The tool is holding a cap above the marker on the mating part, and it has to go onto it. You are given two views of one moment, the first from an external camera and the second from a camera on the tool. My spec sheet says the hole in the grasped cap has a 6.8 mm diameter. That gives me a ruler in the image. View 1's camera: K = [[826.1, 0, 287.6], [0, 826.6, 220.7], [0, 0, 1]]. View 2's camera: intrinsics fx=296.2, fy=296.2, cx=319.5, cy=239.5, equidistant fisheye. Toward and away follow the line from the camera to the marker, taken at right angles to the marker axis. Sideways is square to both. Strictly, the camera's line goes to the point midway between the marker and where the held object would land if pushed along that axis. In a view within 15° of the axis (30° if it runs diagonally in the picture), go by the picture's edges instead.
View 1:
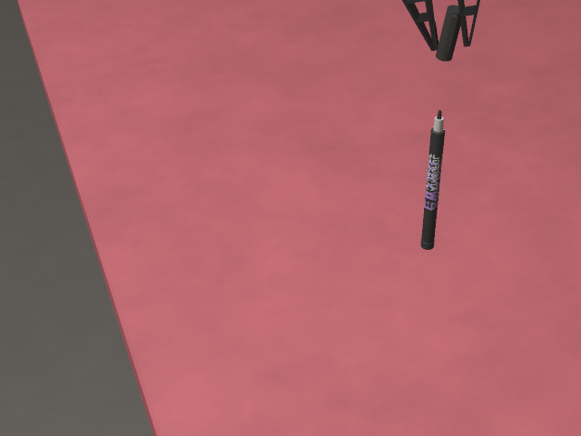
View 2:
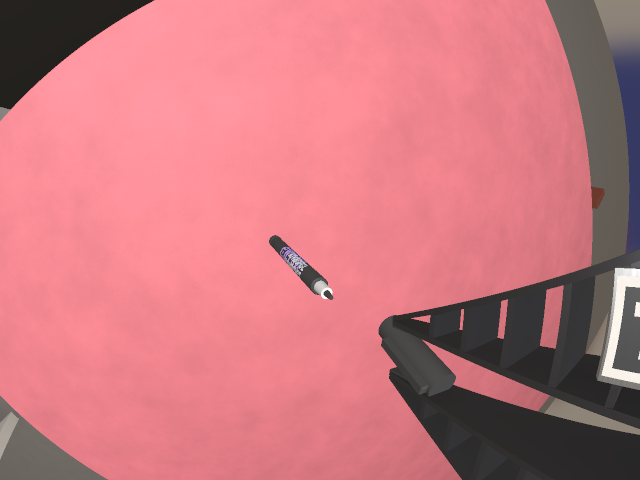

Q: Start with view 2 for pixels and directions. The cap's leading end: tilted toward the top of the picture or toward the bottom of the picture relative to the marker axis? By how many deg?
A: 7° up
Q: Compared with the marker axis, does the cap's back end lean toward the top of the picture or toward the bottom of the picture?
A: Down
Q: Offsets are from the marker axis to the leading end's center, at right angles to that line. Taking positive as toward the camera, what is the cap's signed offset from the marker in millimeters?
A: -6.0 mm
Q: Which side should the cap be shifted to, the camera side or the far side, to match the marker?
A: The camera side, 6.0 mm.
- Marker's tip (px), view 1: (439, 110)
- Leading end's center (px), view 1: (443, 57)
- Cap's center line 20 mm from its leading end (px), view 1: (451, 27)
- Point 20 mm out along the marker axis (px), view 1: (442, 81)
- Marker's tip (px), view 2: (331, 298)
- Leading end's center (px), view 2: (390, 326)
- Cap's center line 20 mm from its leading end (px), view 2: (421, 362)
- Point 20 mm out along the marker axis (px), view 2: (353, 319)
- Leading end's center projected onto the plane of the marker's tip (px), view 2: (350, 293)
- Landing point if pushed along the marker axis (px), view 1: (439, 103)
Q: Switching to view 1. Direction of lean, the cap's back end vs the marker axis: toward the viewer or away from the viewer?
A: Toward
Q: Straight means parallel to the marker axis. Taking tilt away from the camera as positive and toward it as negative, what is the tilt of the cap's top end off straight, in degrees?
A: -2°
